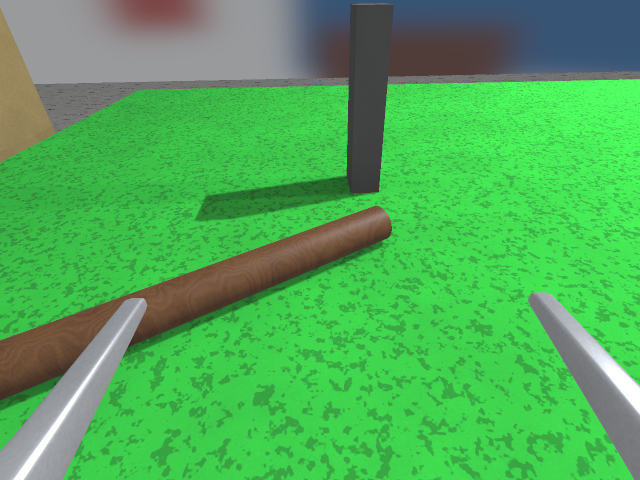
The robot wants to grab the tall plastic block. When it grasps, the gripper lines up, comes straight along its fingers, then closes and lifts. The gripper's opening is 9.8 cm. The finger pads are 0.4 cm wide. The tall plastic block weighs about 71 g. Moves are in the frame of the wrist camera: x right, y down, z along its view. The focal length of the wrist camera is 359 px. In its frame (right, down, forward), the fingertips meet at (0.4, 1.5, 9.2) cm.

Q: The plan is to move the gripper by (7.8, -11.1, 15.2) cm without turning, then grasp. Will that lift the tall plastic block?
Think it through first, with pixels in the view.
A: Open fingertips: (368, 100) and (513, 97)
Their height above the table: 6.3 cm
Way in: a finger hits the tall plastic block at (364, 106).
Answer: No

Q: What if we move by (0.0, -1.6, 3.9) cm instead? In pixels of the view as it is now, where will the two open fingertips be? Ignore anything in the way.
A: (197, 239) and (466, 235)

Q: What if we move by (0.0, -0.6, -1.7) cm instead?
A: (106, 287) and (577, 281)

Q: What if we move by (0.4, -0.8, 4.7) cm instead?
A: (215, 261) and (468, 257)

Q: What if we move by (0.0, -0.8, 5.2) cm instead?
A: (208, 260) and (453, 257)
